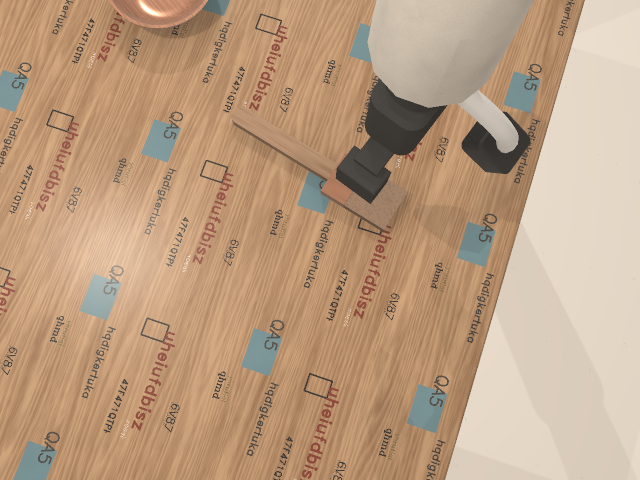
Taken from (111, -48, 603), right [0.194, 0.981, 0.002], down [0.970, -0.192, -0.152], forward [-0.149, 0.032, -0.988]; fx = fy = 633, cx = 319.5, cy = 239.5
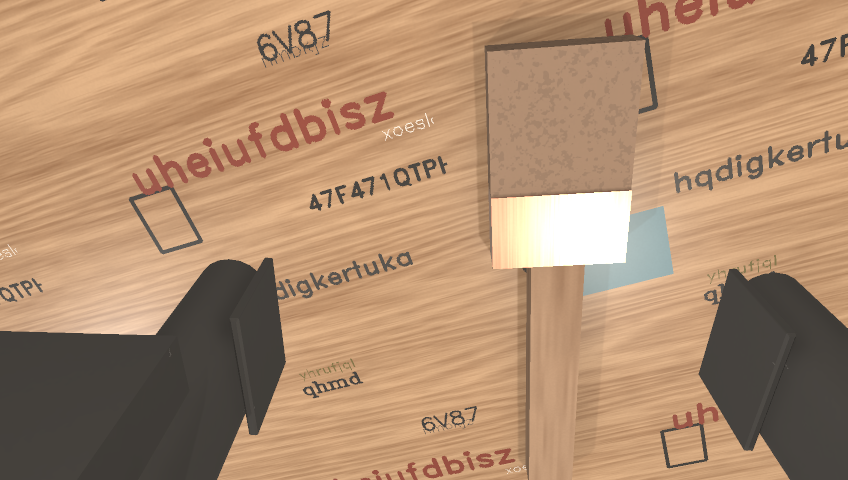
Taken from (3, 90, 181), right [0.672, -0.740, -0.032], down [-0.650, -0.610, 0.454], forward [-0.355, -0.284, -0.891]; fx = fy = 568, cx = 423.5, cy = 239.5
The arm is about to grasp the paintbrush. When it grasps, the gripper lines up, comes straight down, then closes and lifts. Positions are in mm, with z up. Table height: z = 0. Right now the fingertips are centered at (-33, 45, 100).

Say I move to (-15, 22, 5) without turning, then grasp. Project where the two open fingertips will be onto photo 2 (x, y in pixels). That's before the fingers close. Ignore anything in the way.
(445, 151) and (677, 156)

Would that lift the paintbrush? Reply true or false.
true
